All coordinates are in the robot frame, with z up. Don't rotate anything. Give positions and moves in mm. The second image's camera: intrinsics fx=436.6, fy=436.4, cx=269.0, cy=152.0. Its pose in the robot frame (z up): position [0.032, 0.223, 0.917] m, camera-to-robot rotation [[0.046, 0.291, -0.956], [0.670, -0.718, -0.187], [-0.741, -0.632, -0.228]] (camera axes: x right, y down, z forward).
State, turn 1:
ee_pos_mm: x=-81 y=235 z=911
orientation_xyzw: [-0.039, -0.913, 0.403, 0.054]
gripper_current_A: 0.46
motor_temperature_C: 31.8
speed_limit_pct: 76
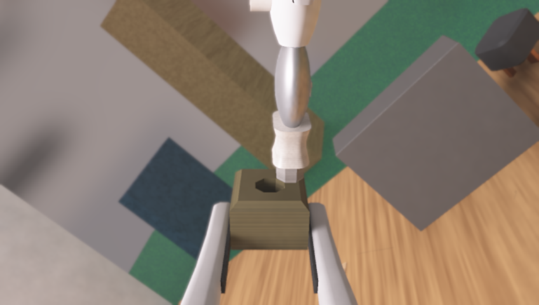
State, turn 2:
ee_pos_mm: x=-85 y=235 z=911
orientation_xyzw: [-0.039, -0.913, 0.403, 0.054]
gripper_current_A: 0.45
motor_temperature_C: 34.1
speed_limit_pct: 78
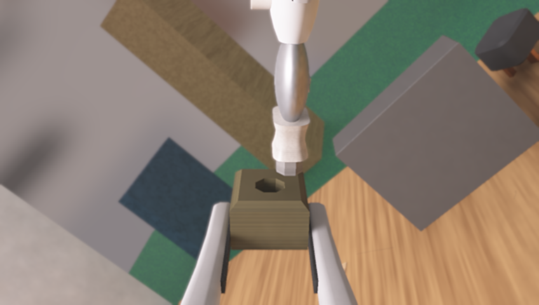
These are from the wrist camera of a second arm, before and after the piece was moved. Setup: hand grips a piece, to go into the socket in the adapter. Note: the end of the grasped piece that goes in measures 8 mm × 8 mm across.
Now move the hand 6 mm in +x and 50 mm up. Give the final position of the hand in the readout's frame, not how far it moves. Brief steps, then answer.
Now at x=-85 y=235 z=911
Move by x=6 y=0 z=50
x: -85 + 6 = -79
y: 235 + 0 = 235
z: 911 + 50 = 961
Final answer: x=-79 y=235 z=961
